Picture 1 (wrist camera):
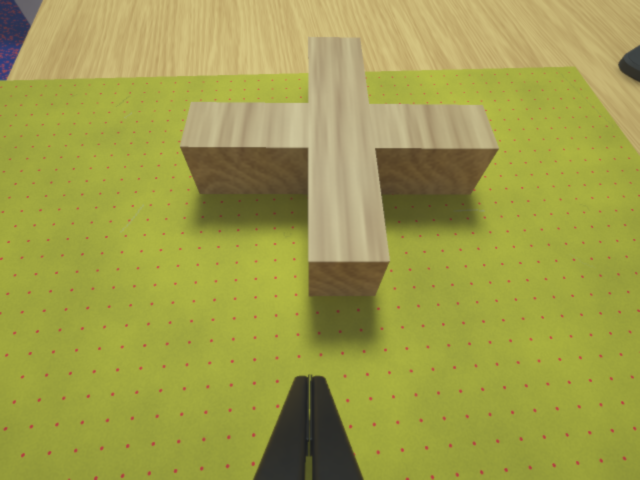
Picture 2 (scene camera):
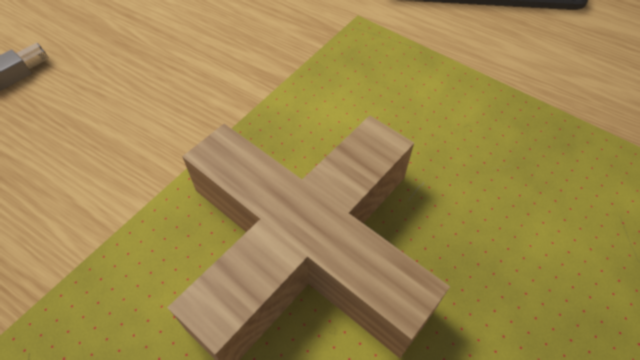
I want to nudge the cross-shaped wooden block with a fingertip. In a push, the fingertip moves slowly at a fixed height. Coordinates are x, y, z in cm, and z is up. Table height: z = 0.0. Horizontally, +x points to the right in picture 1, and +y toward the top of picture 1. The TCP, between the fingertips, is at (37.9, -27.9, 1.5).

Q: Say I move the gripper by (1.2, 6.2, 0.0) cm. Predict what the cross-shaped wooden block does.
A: It slides along with almost no turn.
